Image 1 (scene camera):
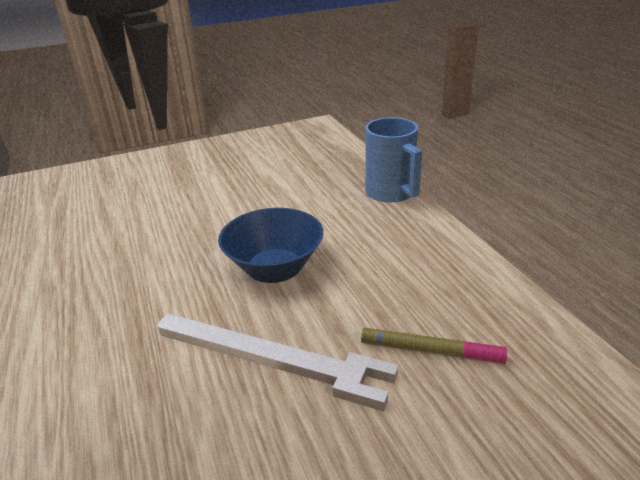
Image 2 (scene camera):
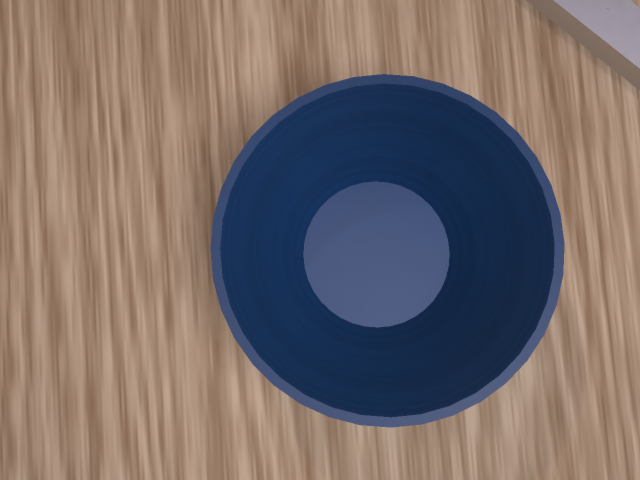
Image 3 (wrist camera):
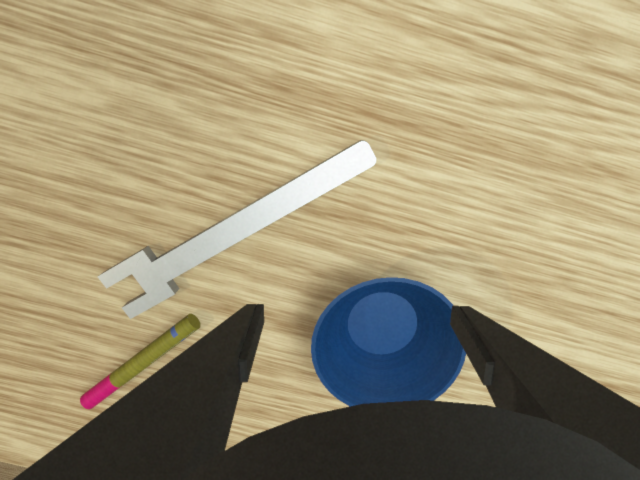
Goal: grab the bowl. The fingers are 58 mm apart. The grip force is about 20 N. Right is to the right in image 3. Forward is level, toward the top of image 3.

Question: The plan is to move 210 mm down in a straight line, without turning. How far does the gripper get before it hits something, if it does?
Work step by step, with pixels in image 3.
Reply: Path of the gripper's tip: [357, 313] to [339, 186]
Height above the table: 238 mm to 29 mm
Nothing is in the way.
Answer: All the way
